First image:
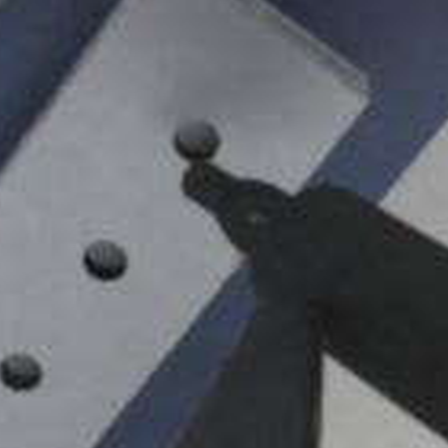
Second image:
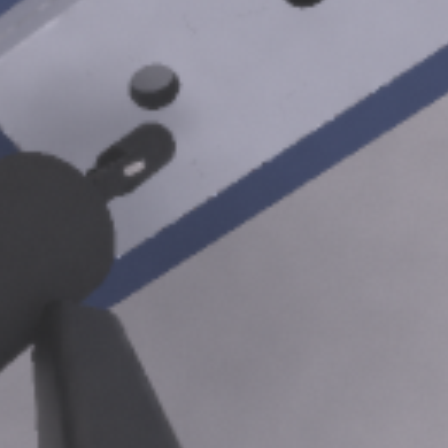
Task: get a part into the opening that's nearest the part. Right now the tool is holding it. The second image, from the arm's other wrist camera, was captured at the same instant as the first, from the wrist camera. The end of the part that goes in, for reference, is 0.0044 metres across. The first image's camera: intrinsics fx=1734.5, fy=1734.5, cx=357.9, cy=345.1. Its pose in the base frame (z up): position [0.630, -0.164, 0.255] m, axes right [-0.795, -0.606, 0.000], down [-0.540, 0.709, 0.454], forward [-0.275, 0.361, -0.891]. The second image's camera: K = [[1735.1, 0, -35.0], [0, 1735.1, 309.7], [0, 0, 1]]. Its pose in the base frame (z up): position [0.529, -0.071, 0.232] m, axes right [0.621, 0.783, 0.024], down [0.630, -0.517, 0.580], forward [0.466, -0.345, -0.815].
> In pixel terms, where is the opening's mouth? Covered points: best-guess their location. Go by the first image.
x=196, y=141

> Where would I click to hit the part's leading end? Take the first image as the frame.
x=199, y=180

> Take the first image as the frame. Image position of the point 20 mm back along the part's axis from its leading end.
x=303, y=247

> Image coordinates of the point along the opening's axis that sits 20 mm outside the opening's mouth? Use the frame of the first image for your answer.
x=178, y=215

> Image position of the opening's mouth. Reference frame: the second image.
x=154, y=87

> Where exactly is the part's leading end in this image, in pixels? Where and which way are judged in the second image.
x=154, y=143

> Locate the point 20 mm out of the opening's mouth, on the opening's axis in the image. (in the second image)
x=179, y=196

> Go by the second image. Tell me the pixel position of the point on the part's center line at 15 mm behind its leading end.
x=80, y=199

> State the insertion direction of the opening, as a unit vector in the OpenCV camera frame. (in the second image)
[-0.02, -0.58, 0.81]

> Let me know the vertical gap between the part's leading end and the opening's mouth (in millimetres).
11.2

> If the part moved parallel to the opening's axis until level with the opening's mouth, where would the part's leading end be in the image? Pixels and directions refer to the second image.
x=141, y=85

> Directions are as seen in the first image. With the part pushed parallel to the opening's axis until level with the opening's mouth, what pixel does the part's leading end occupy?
x=208, y=140

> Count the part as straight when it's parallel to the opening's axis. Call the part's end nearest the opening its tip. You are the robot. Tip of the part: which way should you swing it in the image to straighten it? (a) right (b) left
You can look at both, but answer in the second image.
b

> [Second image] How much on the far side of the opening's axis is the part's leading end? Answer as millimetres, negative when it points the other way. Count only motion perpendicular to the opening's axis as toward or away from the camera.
-0.5

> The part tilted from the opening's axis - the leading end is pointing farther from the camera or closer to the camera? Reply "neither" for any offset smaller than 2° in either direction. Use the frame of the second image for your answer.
farther

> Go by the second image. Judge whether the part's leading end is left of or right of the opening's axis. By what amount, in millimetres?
1.1 mm left
